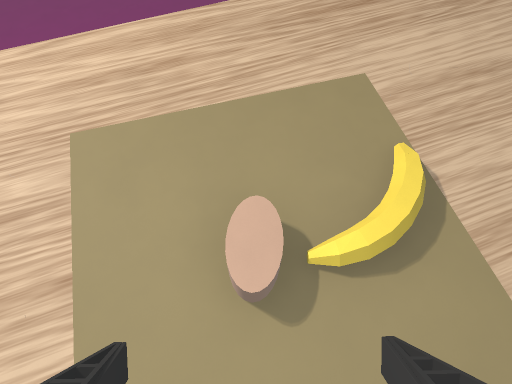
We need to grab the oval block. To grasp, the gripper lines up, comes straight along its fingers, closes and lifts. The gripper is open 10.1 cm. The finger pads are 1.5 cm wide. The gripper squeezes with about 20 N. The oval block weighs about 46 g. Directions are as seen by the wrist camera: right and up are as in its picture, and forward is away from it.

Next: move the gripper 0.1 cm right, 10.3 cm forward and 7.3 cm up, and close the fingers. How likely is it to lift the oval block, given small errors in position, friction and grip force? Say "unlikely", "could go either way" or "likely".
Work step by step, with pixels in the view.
Open fingertips: (183, 182) and (329, 180)
Their height above the table: 3.3 cm
Way in: clear.
Between the pads: nothing. They close 0.6 cm to the side of it.
Answer: unlikely

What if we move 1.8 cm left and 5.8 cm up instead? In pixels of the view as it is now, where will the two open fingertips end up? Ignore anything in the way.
(81, 214) and (335, 209)

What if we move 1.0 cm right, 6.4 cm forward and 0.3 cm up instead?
(186, 301) and (359, 298)

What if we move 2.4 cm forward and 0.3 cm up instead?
(147, 329) and (362, 324)

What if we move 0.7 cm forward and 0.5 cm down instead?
(134, 364) and (374, 359)

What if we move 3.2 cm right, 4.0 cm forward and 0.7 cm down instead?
(218, 336) and (414, 332)
